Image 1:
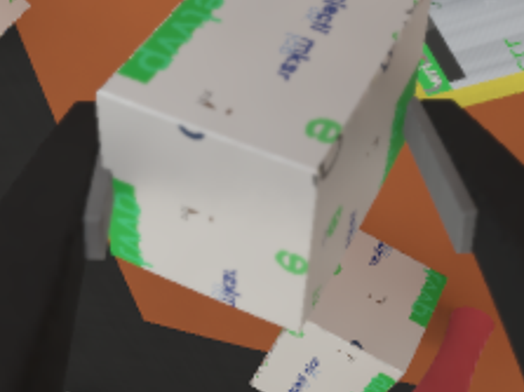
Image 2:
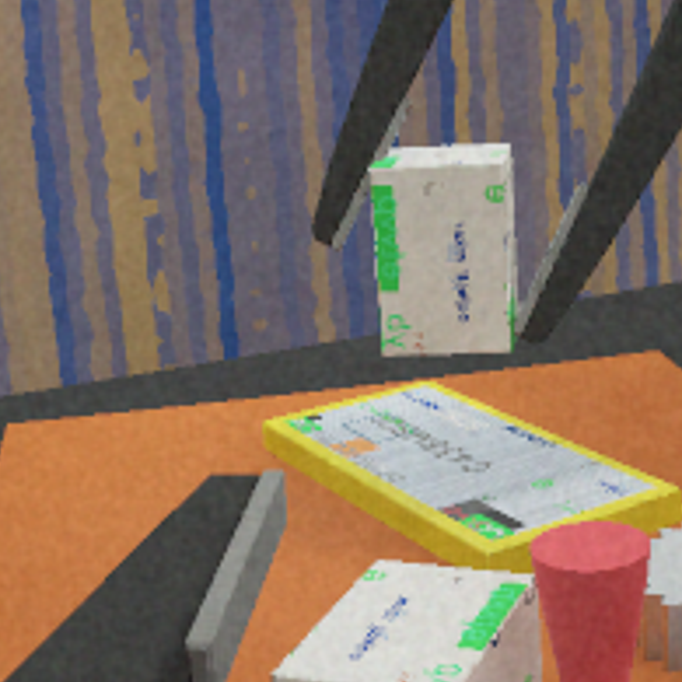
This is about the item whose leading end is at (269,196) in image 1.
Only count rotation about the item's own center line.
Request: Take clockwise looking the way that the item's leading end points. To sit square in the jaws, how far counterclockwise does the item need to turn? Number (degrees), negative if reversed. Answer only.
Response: 28
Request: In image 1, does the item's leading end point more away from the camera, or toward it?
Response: away
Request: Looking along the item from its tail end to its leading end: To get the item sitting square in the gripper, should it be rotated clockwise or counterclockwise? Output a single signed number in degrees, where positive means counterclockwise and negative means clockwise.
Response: 28
